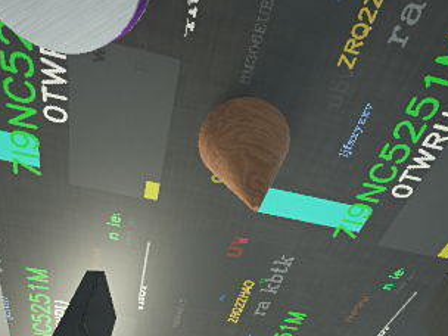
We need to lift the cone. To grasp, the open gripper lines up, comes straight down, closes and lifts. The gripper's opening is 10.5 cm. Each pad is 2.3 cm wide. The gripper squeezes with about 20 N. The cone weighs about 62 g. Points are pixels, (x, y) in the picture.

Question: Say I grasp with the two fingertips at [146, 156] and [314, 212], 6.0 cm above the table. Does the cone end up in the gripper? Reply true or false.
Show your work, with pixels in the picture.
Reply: Way in: clear.
The fingers overlap it by 2.5 cm from their tips.
Width at the pads: 2.0 cm
Once gripped, the pads press on it about 20° from head-on.
Weight: about 62 g
Center of mass: [246, 156], 0.1 cm horizontally from the middle of where it's gripped
The pads can hold that.
Answer: true
